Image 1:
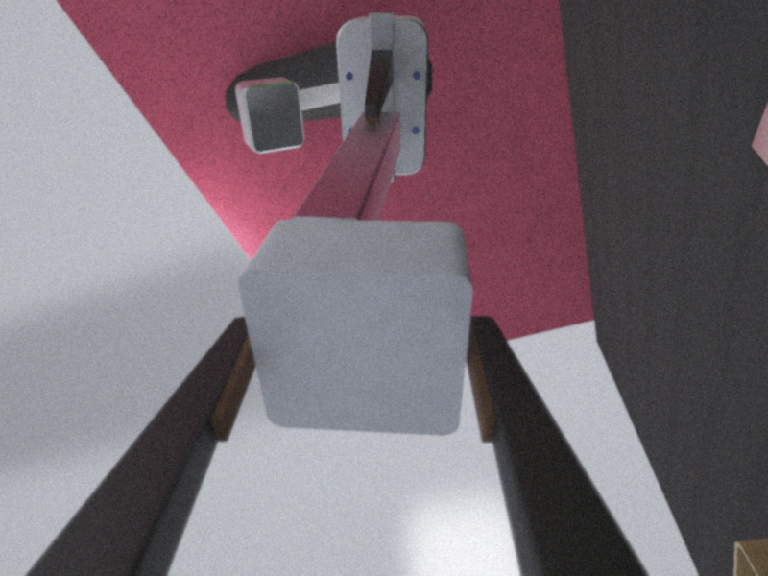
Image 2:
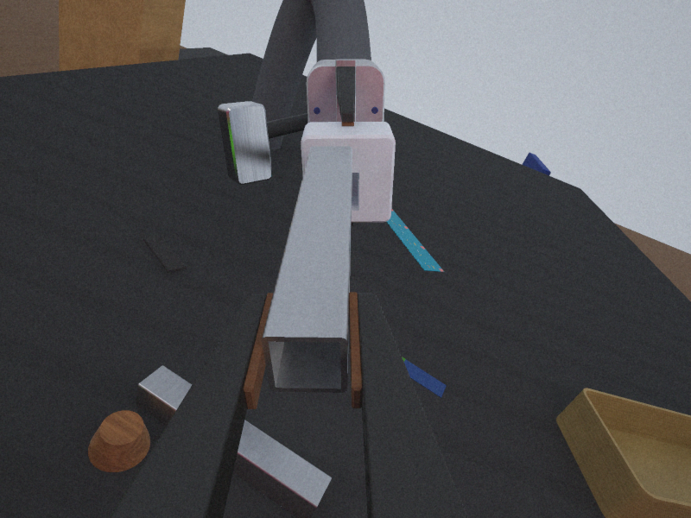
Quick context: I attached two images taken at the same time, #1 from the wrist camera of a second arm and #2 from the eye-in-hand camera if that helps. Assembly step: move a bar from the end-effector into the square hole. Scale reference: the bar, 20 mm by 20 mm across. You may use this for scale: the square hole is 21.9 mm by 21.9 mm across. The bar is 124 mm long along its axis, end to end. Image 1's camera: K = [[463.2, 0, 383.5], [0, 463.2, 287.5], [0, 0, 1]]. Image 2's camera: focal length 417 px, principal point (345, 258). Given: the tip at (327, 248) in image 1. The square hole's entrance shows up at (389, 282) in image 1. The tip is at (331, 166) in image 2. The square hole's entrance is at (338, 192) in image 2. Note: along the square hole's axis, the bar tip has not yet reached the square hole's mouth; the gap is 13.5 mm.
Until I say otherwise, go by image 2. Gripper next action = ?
Swing the bar's back end 2.8° to the near side, pivoting on its tip. Shift the bar 3.9 mm right and 19.4 mm to the far side. Then guide it straight in.
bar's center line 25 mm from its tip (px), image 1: (344, 212)
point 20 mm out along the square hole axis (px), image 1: (394, 248)
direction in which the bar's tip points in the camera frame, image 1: [-0.13, 0.56, -0.82]
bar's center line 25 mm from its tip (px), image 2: (328, 188)
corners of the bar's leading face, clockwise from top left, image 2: (309, 146), (352, 146), (352, 185), (312, 185)
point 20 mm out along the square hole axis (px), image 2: (338, 208)
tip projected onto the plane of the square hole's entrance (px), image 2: (332, 157)
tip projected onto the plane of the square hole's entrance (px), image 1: (318, 270)

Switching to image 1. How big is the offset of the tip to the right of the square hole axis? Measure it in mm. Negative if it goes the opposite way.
-19.6

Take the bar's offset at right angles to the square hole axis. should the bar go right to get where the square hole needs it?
yes
